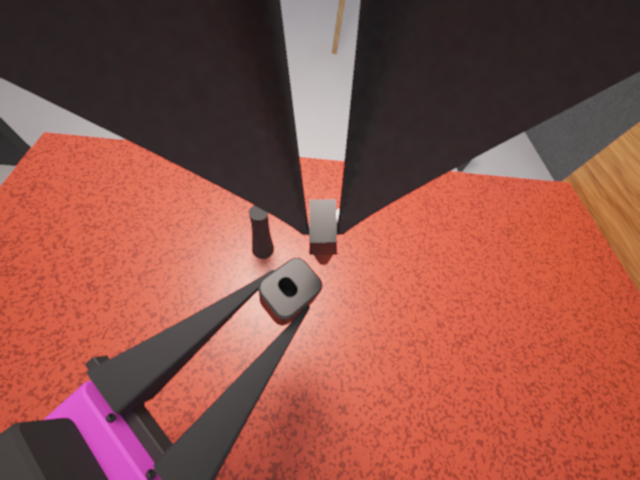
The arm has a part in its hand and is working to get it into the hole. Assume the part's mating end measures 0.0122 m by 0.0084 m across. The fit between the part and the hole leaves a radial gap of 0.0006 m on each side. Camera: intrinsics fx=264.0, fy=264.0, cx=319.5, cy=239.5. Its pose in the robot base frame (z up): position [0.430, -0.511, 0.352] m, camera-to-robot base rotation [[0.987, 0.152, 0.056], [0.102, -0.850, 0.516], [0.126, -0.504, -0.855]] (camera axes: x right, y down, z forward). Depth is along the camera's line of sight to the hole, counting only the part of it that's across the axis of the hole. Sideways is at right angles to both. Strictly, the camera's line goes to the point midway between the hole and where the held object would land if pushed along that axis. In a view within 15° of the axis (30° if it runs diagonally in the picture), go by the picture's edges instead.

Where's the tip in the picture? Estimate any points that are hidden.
(323, 256)

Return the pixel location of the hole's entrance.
(287, 286)

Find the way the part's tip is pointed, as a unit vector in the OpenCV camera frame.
[0.01, 0.28, 0.96]

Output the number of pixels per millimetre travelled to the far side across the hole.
1.7

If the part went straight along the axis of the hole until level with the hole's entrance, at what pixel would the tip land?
(322, 256)

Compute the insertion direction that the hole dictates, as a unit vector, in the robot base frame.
[-0.07, 0.07, -1.00]

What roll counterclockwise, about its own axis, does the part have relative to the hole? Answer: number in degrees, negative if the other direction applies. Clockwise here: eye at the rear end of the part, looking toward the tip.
-40.7

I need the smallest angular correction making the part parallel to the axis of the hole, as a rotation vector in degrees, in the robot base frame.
[-11, 10, 1]

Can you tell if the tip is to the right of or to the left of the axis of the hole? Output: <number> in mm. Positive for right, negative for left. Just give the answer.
+12.8

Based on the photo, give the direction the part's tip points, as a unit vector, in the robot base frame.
[0.11, 0.26, -0.96]

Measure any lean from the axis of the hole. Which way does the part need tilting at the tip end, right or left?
Left

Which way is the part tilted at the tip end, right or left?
Right

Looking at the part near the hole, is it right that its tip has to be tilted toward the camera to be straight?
Yes

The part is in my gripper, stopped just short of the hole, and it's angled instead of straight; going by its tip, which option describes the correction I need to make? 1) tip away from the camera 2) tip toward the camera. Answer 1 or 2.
2

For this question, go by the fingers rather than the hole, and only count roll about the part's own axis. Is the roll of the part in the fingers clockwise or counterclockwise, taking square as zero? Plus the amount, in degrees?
0.0°

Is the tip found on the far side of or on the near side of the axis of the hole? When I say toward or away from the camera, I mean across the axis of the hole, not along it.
Far side

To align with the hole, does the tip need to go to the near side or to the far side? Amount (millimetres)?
26.8 mm to the near side
